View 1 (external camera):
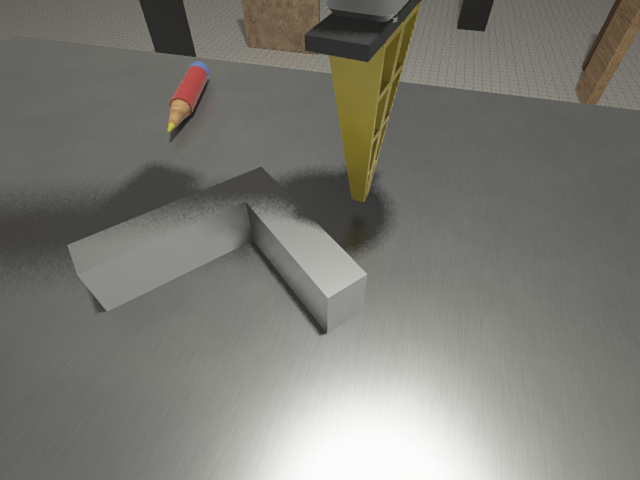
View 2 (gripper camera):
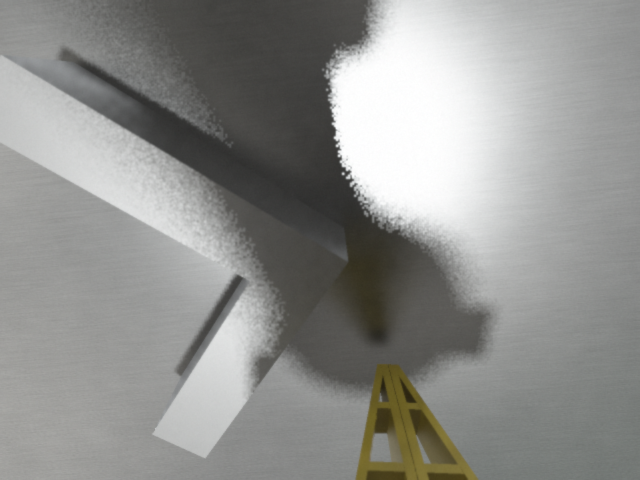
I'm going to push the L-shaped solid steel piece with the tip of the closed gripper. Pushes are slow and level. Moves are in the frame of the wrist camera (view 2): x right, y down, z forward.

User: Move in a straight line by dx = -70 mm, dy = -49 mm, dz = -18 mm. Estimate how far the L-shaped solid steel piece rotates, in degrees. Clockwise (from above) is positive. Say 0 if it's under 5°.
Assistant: 0
